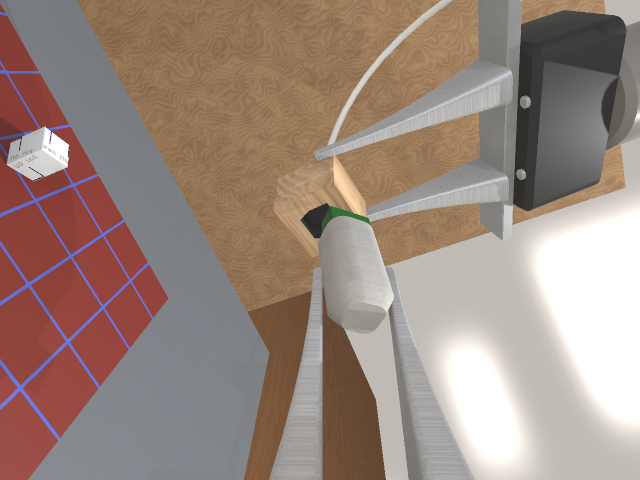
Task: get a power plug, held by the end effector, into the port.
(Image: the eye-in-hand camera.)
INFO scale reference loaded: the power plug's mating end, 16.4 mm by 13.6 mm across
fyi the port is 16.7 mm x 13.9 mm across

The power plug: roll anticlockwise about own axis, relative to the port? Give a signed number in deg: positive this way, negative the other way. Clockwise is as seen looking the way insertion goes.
36

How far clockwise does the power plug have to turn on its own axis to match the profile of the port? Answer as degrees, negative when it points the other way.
36

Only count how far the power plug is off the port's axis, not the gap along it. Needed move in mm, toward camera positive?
-2.7 mm

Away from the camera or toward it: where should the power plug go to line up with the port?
Away from it

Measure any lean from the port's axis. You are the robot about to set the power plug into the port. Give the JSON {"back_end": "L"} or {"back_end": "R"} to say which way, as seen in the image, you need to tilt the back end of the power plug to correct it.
{"back_end": "L"}

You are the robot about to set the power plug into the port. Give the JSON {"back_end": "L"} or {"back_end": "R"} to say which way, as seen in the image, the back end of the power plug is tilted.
{"back_end": "R"}

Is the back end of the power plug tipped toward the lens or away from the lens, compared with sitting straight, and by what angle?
Toward the lens, 6°
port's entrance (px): (322,223)
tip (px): (342,225)
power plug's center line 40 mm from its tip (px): (358,296)
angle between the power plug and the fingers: 8 degrees
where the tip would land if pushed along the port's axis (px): (342,218)
